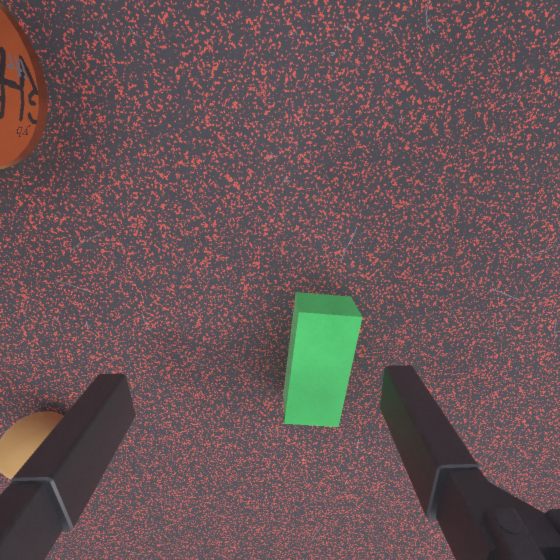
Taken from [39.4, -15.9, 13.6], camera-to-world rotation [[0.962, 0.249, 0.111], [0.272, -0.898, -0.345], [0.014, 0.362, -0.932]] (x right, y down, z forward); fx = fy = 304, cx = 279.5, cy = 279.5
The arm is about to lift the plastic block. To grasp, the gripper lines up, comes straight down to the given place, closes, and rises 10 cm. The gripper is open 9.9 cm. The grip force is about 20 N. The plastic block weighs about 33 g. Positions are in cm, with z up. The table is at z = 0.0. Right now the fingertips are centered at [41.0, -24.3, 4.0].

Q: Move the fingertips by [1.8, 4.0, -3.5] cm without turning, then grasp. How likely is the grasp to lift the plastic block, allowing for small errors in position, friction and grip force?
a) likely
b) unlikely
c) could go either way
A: c

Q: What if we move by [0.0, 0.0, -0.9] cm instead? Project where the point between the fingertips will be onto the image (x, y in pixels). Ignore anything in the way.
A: [258, 376]

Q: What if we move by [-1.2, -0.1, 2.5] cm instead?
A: [214, 441]

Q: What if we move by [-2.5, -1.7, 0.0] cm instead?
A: [187, 410]

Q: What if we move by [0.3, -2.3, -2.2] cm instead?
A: [254, 397]
